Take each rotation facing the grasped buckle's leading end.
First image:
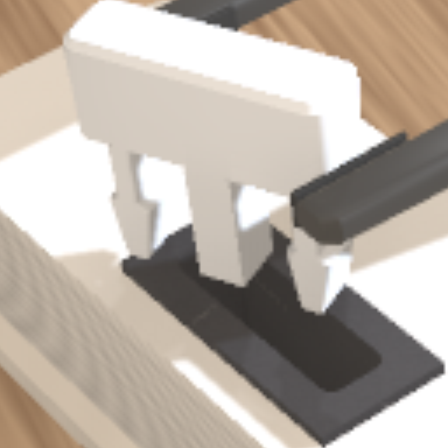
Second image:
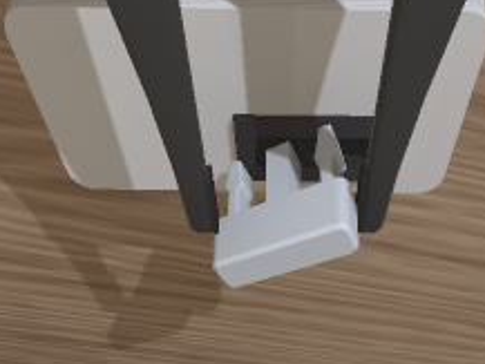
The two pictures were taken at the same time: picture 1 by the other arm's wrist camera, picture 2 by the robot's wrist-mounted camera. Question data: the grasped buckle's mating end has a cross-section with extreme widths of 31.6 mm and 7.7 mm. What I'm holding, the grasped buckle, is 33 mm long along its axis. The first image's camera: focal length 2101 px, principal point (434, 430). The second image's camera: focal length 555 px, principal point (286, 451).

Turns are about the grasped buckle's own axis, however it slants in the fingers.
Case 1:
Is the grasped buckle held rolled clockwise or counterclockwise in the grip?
Clockwise
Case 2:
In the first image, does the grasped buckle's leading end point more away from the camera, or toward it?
Away
